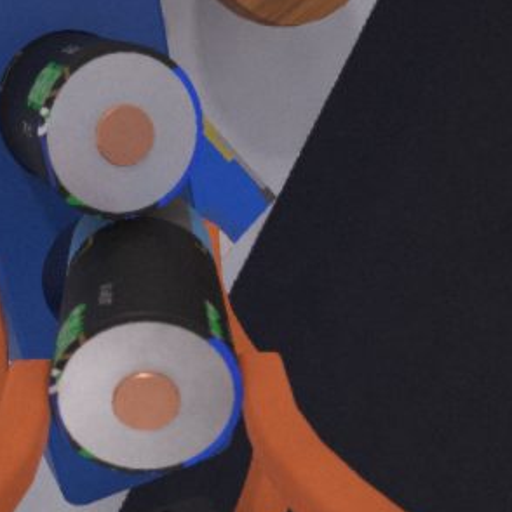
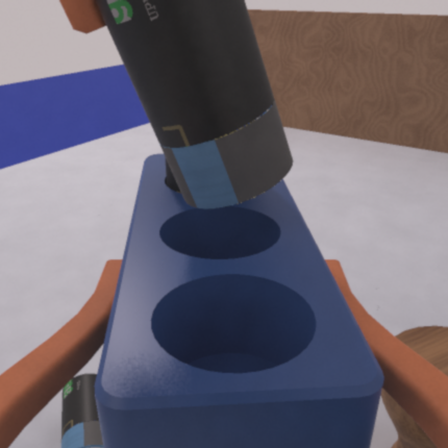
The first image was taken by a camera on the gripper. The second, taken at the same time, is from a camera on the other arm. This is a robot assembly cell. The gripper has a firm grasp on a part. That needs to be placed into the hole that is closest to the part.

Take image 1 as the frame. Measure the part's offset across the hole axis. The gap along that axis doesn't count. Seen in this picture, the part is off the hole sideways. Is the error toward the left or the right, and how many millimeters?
Toward the right, 3.9 mm
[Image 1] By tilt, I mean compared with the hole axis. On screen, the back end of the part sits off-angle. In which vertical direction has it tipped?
Down
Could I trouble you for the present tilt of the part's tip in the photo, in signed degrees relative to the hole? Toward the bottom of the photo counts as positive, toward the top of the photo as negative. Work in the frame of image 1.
-6°
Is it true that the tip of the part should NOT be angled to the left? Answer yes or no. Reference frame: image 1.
no
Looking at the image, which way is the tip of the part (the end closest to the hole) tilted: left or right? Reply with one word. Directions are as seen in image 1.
right
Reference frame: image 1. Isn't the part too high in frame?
Yes
